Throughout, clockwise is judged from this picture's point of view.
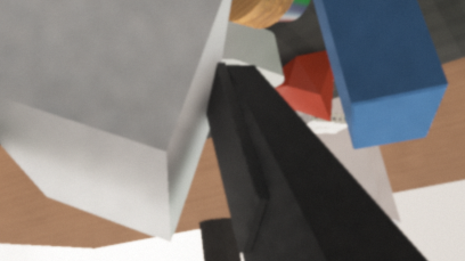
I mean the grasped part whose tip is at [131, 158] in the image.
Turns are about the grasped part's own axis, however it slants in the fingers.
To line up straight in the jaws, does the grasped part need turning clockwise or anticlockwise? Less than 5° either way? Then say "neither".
anticlockwise
